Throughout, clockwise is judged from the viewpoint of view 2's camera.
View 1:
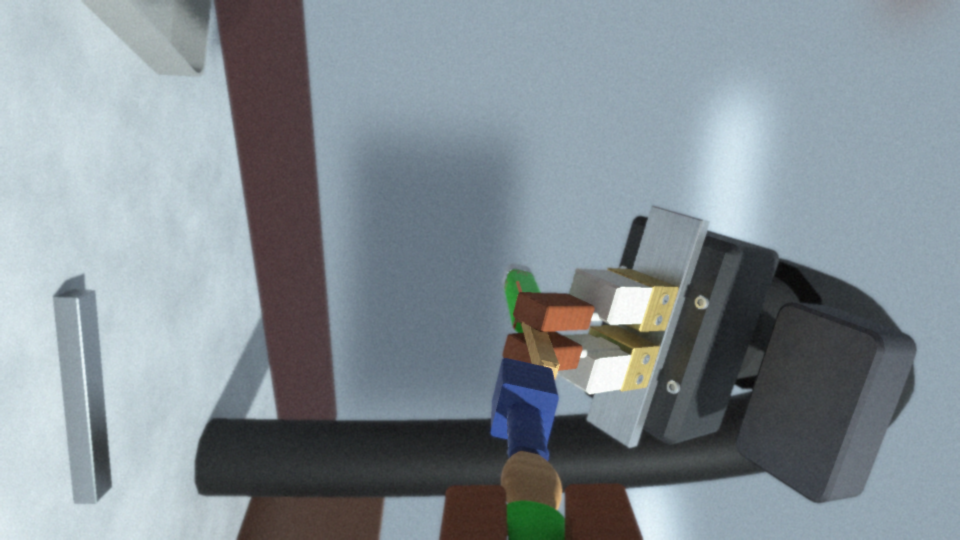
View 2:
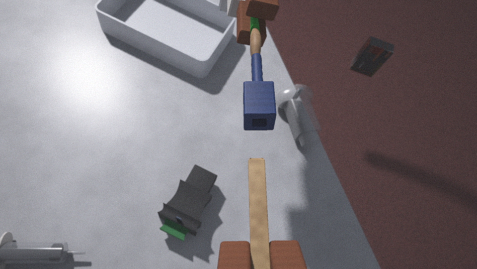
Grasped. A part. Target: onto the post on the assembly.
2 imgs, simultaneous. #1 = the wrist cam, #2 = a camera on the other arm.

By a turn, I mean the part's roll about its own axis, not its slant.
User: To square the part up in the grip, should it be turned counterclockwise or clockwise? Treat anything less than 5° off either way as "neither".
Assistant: clockwise
